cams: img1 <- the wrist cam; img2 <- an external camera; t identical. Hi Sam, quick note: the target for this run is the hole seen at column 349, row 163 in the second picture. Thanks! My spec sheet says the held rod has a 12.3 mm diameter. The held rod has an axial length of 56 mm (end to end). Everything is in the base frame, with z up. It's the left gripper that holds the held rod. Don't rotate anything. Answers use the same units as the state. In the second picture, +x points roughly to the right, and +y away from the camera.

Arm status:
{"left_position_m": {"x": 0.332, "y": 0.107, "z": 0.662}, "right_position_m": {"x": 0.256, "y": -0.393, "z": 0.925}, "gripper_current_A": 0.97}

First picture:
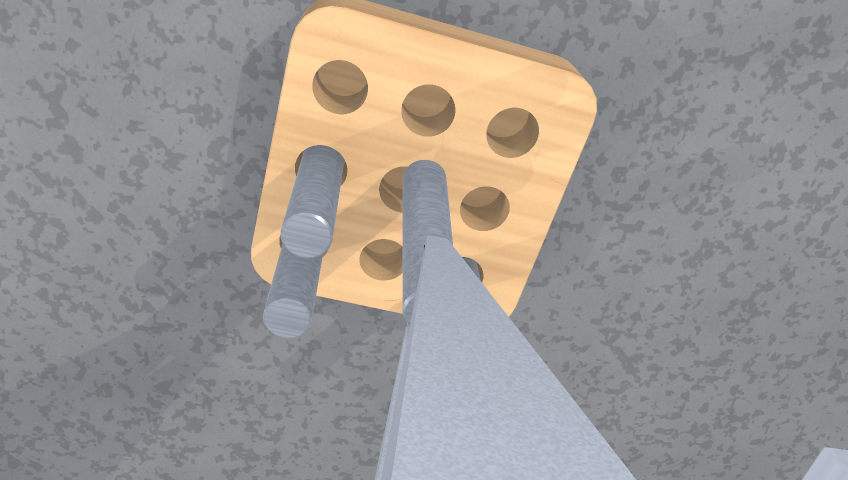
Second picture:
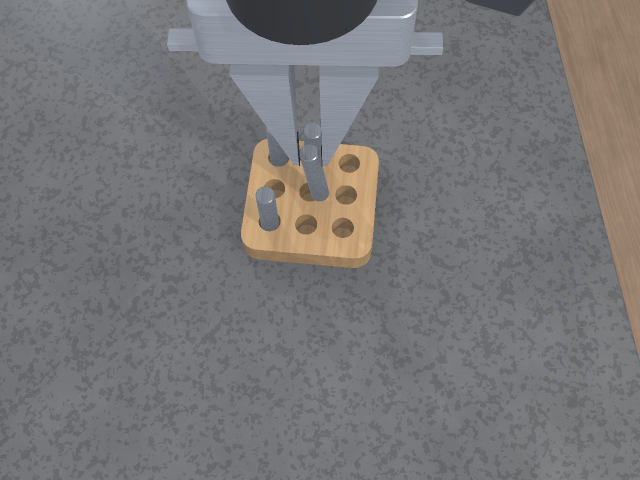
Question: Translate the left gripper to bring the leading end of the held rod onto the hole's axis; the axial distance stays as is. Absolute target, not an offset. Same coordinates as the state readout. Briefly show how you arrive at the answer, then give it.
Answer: Now at {"x": 0.332, "y": 0.107, "z": 0.662}
Move by {"x": 0.017, "y": 0.028, "z": 0.000}
x: 0.332 + 0.017 = 0.349
y: 0.107 + 0.028 = 0.135
z: 0.662 + 0.000 = 0.662
Answer: {"x": 0.349, "y": 0.135, "z": 0.662}

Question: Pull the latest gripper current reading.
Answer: 0.97 A
